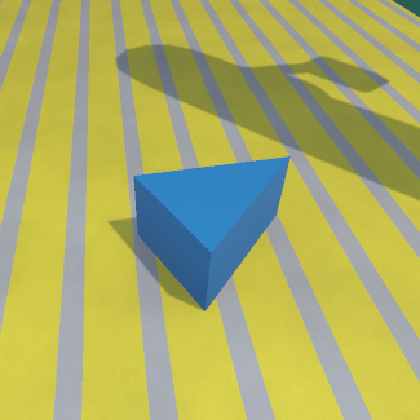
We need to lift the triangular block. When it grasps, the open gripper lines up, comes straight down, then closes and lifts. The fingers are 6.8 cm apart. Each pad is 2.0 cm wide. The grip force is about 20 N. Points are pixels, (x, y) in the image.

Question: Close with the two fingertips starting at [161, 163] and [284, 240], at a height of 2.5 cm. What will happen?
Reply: It's held firmly, and lifts cleanly.
